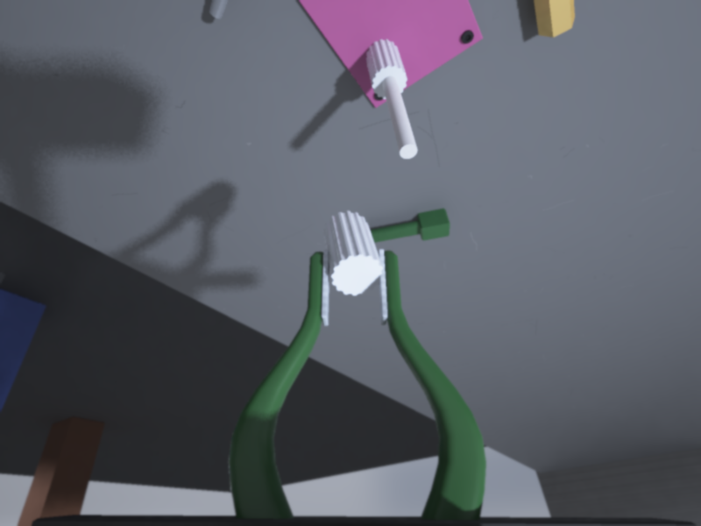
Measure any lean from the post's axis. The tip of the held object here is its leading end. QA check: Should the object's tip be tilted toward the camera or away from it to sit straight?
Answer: The tip should be tilted 15° toward the camera.
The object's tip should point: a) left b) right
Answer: b
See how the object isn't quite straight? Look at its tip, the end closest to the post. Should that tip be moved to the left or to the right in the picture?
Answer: Right
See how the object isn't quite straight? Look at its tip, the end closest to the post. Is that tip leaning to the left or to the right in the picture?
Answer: Left
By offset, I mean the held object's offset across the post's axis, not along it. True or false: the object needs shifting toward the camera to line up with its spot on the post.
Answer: True
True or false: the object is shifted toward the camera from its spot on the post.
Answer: False
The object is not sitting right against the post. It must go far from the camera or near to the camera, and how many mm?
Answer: Near to the camera, by 4 mm.
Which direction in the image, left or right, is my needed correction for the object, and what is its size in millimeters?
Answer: Right, 25 mm
